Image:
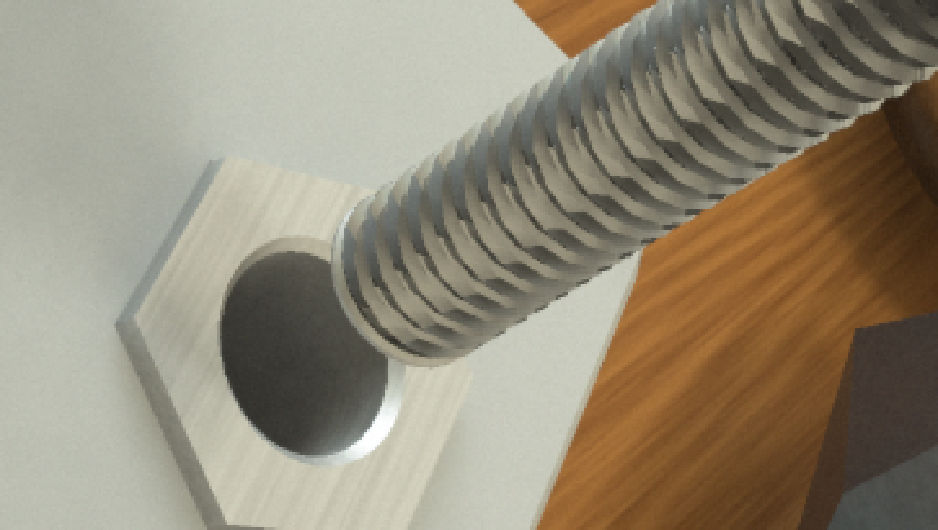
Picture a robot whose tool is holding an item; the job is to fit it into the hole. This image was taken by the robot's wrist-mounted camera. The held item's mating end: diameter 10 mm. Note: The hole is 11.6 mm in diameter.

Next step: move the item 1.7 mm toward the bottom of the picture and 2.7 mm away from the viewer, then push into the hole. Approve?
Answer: No. Swing the item's back end 9° toward the bottom of the picture and 2° away from the viewer, pivoting on its tip. Then make that move, and push it straight in.
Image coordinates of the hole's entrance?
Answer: (315, 350)
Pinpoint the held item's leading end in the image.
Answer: (405, 283)
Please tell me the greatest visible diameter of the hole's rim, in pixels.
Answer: 210
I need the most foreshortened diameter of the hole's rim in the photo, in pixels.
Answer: 161
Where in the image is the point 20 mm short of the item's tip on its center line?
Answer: (655, 123)
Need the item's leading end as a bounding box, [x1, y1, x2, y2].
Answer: [326, 199, 480, 369]
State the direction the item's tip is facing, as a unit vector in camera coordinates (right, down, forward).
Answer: [-0.74, 0.44, 0.51]
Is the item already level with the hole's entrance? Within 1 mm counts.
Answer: No
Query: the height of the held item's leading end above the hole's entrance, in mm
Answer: 10.7
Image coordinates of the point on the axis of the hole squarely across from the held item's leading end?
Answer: (450, 301)
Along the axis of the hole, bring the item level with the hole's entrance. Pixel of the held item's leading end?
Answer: (268, 333)
